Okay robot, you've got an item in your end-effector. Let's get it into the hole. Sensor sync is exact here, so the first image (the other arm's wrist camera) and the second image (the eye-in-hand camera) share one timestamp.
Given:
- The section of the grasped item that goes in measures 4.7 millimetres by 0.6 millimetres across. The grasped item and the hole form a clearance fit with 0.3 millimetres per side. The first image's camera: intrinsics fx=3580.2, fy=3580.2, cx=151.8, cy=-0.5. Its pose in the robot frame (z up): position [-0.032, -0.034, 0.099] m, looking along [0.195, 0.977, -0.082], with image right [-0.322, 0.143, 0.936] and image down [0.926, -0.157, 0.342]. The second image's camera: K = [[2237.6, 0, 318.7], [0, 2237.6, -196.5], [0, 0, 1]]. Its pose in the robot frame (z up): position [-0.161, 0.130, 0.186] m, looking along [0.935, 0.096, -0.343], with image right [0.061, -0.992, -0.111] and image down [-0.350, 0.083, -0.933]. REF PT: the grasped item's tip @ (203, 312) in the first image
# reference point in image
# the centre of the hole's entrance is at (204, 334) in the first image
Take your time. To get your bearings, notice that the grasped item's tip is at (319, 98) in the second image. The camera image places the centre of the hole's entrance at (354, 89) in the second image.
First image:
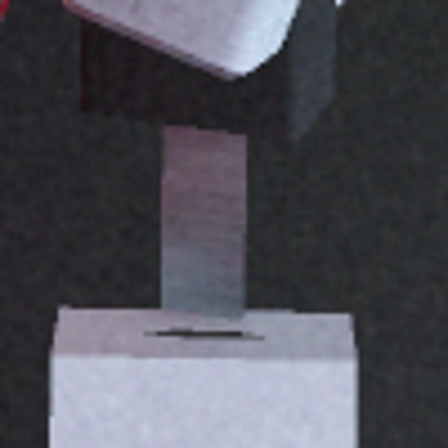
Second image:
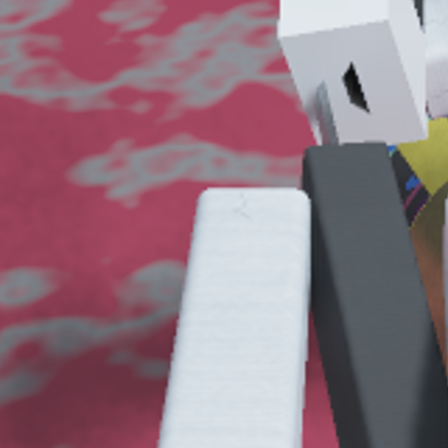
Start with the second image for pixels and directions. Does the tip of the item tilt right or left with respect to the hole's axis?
left

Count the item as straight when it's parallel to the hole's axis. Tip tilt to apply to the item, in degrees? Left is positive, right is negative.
-10°

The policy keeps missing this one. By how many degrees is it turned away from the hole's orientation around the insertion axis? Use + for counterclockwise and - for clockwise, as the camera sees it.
-18°

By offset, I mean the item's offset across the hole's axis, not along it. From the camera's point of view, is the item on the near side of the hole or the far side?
The far side.

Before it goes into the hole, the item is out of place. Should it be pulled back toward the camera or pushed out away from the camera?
Pulled back

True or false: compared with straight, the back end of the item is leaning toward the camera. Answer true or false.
true

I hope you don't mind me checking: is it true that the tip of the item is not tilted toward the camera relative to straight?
Yes
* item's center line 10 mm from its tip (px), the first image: (206, 140)
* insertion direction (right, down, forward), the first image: [-0.02, 0.99, 0.16]
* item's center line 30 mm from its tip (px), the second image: (378, 353)
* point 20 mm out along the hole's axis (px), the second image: (351, 261)
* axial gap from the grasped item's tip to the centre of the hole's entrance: 0.3 mm
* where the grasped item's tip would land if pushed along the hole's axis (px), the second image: (319, 95)
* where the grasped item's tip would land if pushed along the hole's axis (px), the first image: (203, 318)

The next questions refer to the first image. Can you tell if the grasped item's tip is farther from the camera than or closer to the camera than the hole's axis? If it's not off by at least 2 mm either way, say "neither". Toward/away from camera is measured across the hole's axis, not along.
farther
